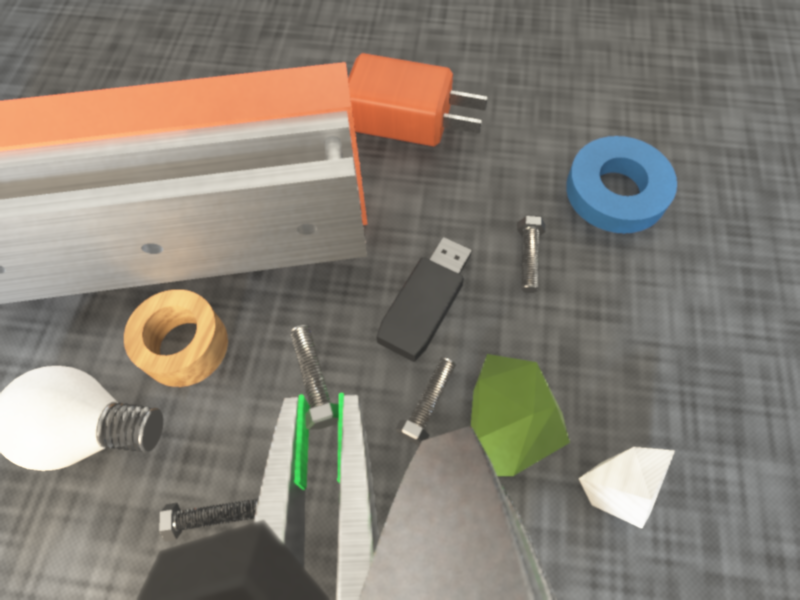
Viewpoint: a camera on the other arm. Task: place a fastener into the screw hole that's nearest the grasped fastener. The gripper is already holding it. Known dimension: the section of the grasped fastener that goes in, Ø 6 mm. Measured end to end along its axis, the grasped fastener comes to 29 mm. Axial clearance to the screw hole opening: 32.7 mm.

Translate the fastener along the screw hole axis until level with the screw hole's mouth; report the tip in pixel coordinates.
[293, 235]

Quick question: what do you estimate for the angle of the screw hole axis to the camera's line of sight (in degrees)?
57

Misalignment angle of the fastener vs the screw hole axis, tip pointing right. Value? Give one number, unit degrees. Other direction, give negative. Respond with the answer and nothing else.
-10

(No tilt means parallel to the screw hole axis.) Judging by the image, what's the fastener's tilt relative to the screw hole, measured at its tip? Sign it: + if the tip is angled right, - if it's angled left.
-10°

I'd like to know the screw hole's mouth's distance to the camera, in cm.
18.6 cm

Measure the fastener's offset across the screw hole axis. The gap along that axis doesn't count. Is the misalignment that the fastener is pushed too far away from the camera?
Yes

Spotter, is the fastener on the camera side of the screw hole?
No

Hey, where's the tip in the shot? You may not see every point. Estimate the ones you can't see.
[299, 329]

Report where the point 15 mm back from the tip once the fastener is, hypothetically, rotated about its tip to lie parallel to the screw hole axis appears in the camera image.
[303, 378]

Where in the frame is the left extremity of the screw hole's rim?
[296, 229]

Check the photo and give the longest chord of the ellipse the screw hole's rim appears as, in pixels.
20

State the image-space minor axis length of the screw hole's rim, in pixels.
11

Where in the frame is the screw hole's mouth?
[306, 229]

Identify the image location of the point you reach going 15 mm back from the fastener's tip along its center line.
[312, 376]
